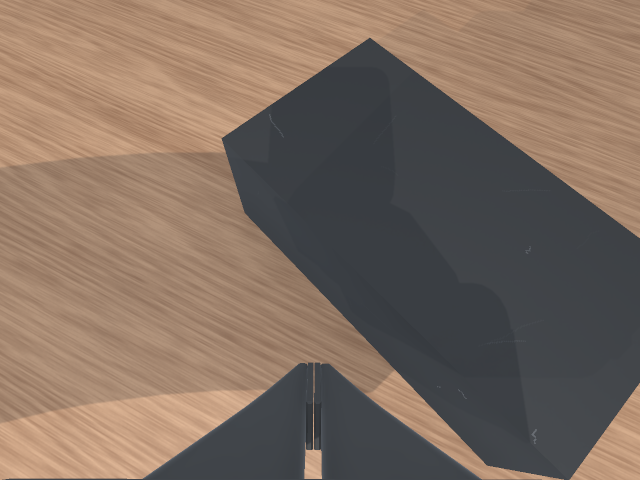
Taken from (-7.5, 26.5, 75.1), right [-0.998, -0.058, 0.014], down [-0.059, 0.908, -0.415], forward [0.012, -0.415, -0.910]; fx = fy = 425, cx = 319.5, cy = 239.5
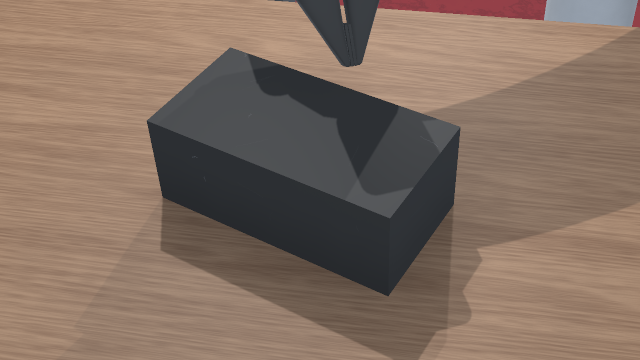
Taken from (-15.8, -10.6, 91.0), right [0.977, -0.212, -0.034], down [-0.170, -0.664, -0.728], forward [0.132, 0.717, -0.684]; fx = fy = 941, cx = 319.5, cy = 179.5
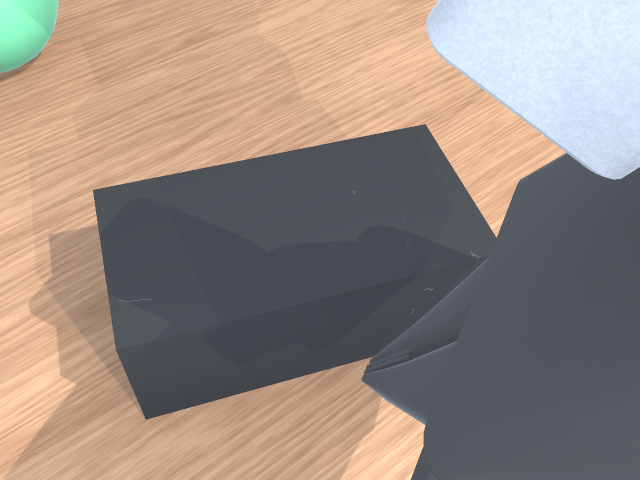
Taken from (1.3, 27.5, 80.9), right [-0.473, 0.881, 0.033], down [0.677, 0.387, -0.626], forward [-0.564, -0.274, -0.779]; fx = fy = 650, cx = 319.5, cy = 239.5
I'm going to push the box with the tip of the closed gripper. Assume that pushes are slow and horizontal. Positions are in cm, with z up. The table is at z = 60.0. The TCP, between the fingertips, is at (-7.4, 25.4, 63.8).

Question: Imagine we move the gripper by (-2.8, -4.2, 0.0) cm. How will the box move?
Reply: It slides along with almost no turn.

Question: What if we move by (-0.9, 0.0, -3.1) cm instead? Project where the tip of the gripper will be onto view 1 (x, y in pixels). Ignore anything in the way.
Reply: (342, 394)

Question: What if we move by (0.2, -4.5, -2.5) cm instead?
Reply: (315, 255)
